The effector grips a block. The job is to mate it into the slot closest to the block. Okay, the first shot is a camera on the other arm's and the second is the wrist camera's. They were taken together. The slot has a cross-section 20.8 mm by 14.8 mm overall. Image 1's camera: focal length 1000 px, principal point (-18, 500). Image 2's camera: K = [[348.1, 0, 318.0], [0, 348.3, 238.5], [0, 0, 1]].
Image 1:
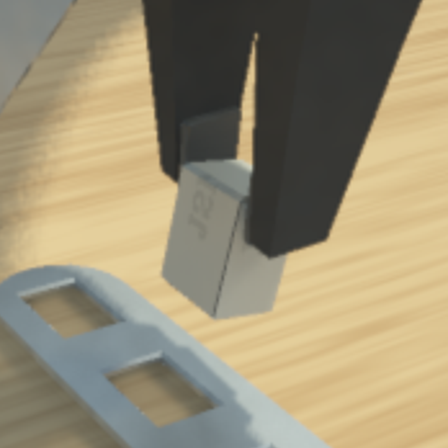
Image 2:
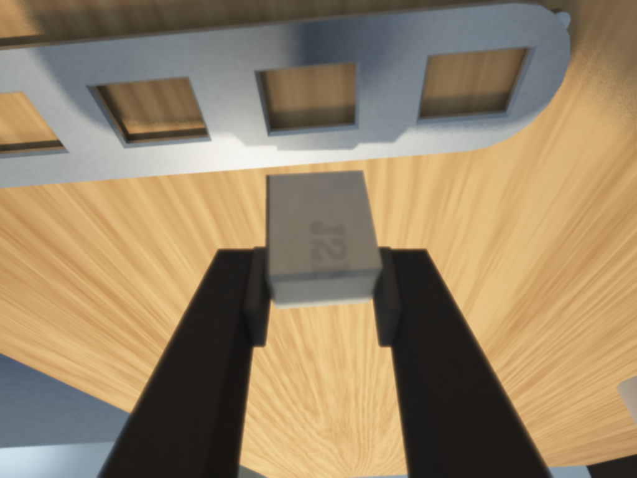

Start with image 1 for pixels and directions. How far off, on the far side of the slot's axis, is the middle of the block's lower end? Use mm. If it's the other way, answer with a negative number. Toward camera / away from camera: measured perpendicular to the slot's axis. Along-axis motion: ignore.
6.3

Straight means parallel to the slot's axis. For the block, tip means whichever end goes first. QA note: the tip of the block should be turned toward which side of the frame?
Right

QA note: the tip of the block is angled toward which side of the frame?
Left

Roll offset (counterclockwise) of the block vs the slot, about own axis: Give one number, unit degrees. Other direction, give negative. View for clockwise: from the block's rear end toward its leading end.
-4

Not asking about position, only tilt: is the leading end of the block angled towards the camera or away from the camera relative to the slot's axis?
Towards

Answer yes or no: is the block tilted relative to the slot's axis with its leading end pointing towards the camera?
Yes

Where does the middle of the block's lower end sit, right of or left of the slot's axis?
Right
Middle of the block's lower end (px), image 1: (214, 297)
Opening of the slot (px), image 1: (160, 387)
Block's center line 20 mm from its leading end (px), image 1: (237, 198)
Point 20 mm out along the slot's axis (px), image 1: (171, 302)
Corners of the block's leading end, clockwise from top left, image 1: (166, 282), (213, 276), (263, 313), (214, 320)
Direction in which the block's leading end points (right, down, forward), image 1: [-0.08, 0.80, 0.60]
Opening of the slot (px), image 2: (310, 102)
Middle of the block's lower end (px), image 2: (314, 190)
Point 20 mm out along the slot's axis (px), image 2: (312, 157)
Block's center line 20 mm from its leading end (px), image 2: (322, 273)
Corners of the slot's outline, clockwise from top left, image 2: (258, 73), (356, 64), (355, 126), (270, 133)
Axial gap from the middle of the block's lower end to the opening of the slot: 18.4 mm
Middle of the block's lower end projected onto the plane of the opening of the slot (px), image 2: (312, 139)
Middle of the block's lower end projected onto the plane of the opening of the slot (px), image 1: (201, 375)
